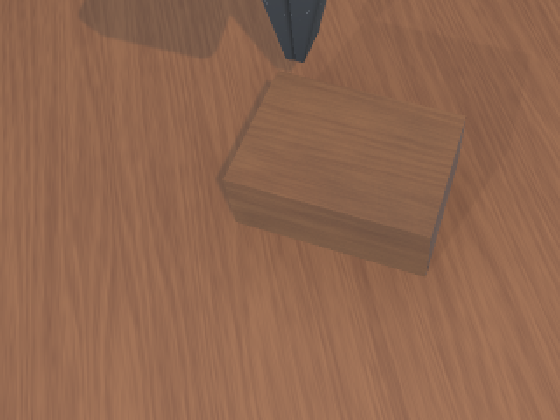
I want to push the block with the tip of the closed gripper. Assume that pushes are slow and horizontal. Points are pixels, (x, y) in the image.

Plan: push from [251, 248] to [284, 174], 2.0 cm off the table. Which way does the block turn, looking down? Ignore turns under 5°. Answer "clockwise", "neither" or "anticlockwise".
clockwise
